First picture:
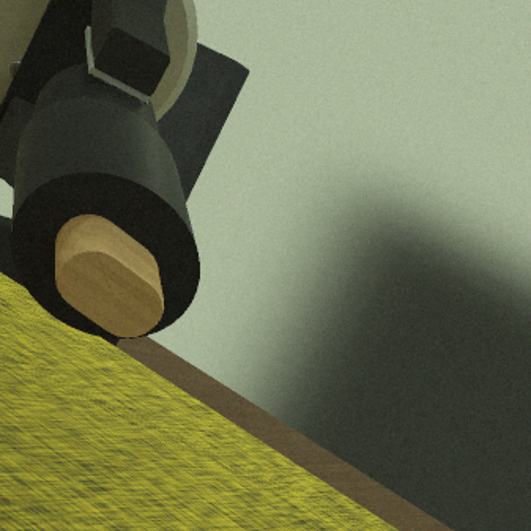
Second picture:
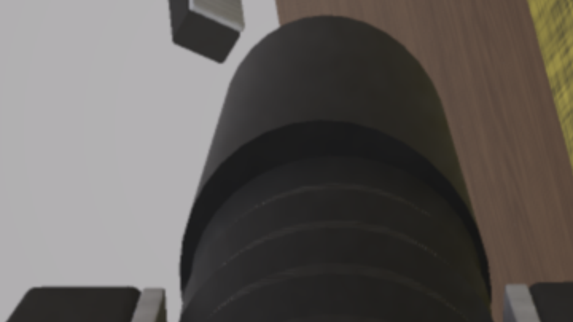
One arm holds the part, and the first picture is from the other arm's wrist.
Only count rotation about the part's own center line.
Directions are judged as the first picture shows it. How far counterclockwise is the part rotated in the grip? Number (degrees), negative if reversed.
-13
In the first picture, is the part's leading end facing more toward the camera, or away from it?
Toward
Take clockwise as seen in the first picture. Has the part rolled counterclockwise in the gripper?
No
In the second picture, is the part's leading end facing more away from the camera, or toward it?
Away
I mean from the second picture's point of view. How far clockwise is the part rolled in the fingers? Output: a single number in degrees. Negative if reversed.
-13
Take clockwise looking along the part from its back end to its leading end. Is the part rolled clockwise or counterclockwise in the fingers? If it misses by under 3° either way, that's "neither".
Counterclockwise
